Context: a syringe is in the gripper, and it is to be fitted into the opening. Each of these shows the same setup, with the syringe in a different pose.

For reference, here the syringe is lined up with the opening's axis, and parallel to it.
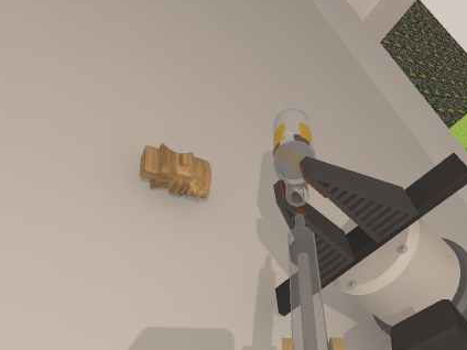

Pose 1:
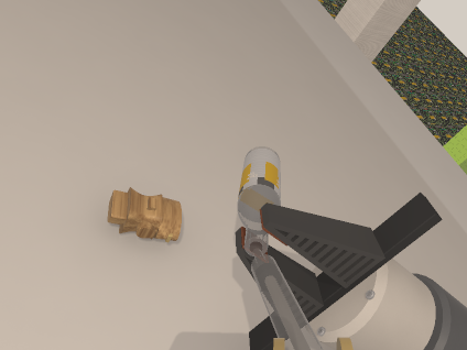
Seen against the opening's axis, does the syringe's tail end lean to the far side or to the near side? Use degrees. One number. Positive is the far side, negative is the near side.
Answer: -13

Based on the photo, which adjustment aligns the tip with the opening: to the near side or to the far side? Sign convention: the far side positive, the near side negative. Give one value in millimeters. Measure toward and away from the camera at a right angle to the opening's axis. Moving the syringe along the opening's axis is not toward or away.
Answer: 0.4

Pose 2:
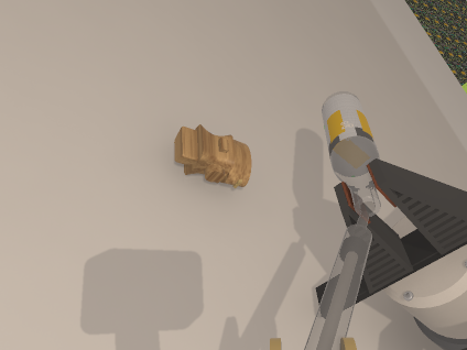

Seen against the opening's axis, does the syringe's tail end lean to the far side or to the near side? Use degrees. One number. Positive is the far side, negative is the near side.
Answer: -9

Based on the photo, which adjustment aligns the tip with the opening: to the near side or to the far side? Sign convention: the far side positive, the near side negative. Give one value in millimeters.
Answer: -2.6

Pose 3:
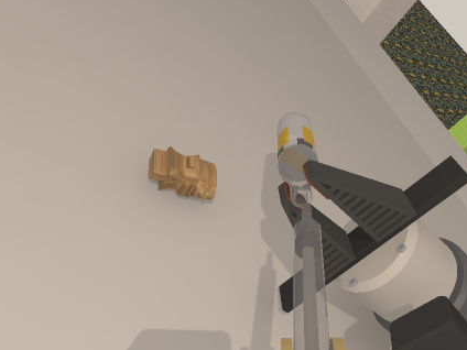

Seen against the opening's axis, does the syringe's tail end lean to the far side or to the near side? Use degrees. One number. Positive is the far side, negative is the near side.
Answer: 4

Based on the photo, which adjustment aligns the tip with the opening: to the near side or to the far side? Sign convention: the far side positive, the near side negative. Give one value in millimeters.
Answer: 10.9

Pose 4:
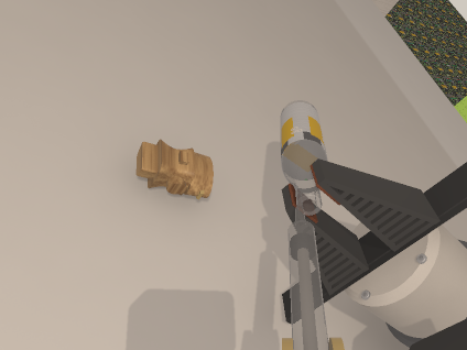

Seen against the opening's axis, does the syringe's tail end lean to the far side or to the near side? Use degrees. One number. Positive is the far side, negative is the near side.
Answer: 0

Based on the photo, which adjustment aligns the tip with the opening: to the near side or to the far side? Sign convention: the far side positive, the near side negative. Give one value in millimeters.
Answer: -1.5

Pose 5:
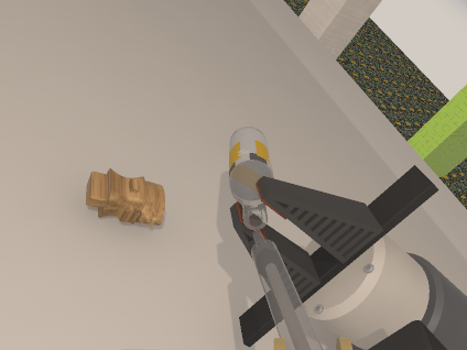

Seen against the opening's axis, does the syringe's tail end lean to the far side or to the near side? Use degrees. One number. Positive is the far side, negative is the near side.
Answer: -3

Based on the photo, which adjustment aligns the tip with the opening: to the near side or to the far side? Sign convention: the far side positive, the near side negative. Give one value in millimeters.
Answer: -5.6

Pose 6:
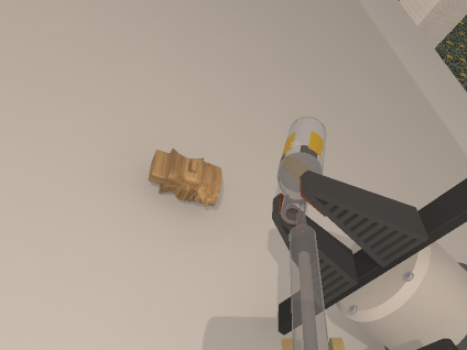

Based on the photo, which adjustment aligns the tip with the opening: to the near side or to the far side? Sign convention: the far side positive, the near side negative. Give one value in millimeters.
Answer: 1.8
